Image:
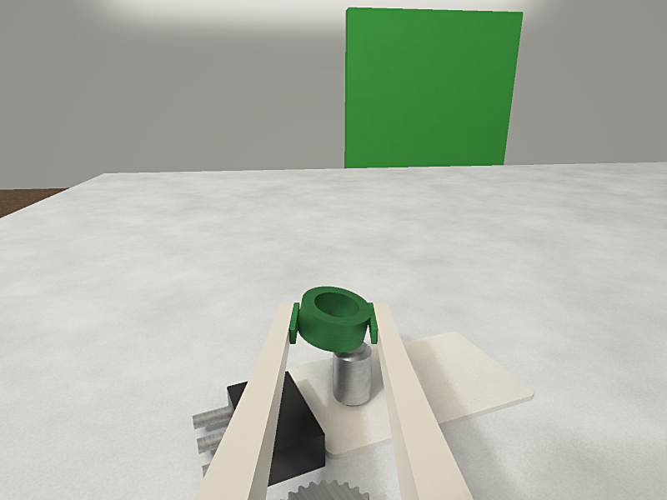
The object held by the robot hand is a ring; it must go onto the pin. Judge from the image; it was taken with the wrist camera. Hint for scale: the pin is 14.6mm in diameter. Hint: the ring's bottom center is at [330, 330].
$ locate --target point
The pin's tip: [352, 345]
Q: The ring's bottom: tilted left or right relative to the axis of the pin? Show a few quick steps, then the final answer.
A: Bottom at [330, 330]
10 mm back along its center line: [336, 308]
If it were straight, that would be at [330, 306]
The difference has a component of 5.4 px right
At about 2.75 px/mm, that's 5.4 / 2.75 = 2.0 mm
Its tail end leans asin(2.0 / 10) = 12° that way, so its bottom points left
Answer: Left

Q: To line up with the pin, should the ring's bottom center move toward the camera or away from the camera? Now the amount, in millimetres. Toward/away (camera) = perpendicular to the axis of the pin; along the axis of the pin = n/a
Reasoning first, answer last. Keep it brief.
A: Bottom at [330, 330], pin at [352, 345]
Gap along the axis ≈ 6.0 mm
Pushed straight on, it lands at [330, 344]
Its miss has a component of 0.6 px away from the camera
Scale that way ≈ 1.43 px/mm
Offset = 0.6 / 1.43 = 0.4 mm
Answer: Toward, 0.4 mm

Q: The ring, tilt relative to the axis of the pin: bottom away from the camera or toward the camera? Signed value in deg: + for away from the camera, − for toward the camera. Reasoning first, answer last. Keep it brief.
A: If it were straight, the ring would be seen about 60° from end-on
It's seen about 56° from end-on
Its tail end leans 60 - 56 = 4° toward the camera, so its bottom points away from the camera
Answer: 4
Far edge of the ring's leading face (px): [332, 312]
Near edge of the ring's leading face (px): [329, 352]
